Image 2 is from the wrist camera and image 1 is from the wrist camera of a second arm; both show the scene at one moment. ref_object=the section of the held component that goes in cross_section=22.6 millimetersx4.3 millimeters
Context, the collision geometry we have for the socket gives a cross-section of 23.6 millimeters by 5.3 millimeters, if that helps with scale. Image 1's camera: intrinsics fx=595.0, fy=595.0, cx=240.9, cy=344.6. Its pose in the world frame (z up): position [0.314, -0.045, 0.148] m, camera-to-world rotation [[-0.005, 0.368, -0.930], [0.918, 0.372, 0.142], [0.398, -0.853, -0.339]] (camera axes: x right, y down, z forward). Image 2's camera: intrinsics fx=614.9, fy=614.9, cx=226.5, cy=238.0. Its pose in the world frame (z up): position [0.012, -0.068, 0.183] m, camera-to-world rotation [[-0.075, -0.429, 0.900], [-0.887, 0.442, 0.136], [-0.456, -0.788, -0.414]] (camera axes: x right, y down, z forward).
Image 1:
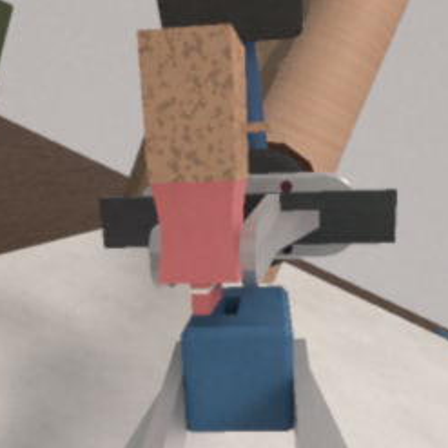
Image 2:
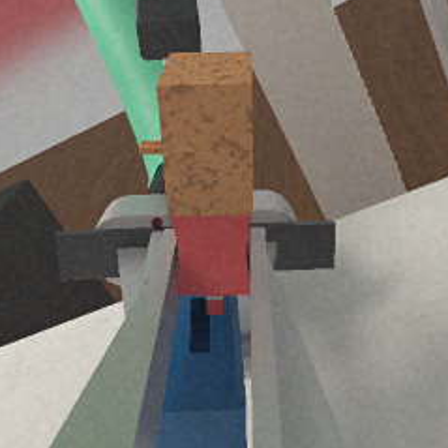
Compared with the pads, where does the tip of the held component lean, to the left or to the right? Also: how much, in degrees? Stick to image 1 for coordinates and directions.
0 deg
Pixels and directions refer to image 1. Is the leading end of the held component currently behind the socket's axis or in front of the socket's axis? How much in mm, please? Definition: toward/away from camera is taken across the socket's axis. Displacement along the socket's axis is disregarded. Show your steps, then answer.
Image 1: tip at [208, 305], socket at [230, 305]
Image 2: tip at [217, 291], socket at [199, 324]
Let g be the gap along the axis, d the offset away from image 1's camera, and s the offset to the right in image 1
s ≈ -6.0 mm
In image 1 it looks 0.2 mm out along the axis: 0.98 g + 0.22 d = 0.2
In image 2 it looks 8.8 mm out along the axis: 0.78 g - 0.62 d - 0.03 s = 8.8
Solving: g = 2.6 mm, d = -10.6 mm
So: In front, 10.6 mm
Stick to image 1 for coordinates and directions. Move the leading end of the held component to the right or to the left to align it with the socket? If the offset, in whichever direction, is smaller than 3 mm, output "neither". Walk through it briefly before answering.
Tip at [208, 305], socket at [230, 305]
Gap along the axis ≈ 2.6 mm
Pushed straight in, it lands at [208, 314]
Its miss has a component of 21.8 px to the left
Scale that way ≈ 3.63 px/mm
Offset = 21.8 / 3.63 = 6.0 mm
So: Right
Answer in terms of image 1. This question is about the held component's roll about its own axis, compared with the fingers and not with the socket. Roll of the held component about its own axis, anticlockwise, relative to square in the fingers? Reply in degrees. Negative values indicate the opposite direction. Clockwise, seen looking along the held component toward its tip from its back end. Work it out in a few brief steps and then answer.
Across its tip, its midline runs from [200, 305] to [215, 305]
Square in the fingers, that would run from [200, 305] to [215, 305]
So it's rolled about 0°
So: 0
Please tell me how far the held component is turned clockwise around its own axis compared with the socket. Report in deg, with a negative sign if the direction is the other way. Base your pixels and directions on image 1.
4
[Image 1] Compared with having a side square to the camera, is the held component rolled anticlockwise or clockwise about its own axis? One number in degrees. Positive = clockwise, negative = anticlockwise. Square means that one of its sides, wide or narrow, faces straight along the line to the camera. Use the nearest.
10
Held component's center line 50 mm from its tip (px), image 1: [198, 103]
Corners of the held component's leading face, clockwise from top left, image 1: [207, 297], [221, 297], [209, 314], [193, 315]
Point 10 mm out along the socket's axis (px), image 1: [228, 270]
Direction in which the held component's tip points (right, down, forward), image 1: [0.03, 0.96, 0.28]
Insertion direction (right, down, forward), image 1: [0.03, 0.96, 0.28]
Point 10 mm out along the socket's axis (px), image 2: [198, 294]
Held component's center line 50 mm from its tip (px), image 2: [210, 124]
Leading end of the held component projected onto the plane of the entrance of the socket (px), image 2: [217, 298]
